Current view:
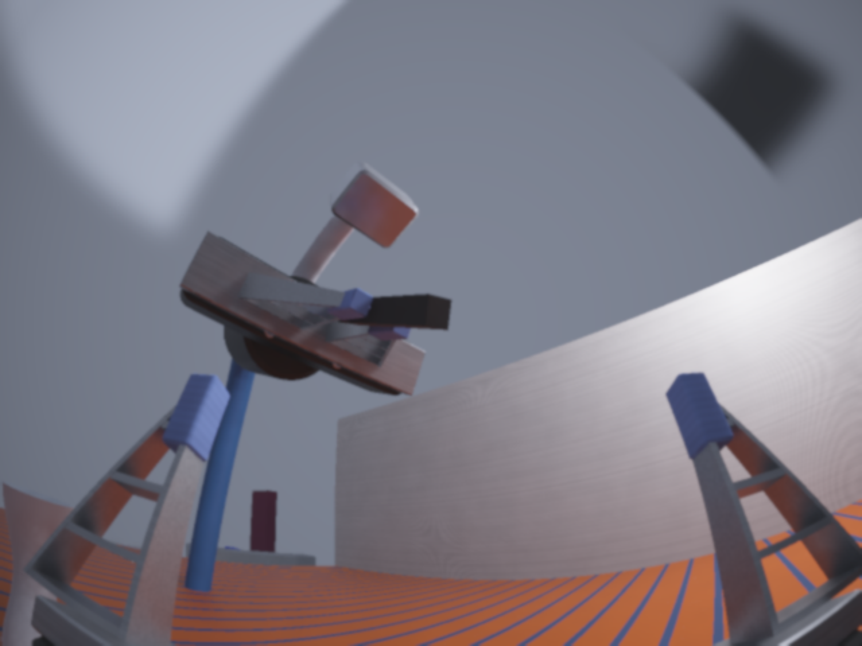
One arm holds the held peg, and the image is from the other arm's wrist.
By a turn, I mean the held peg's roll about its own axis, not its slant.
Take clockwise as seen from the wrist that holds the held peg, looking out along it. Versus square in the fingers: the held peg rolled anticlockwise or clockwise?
clockwise
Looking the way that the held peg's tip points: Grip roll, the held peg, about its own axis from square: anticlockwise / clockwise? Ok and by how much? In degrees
clockwise, 17°
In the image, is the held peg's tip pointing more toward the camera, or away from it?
toward
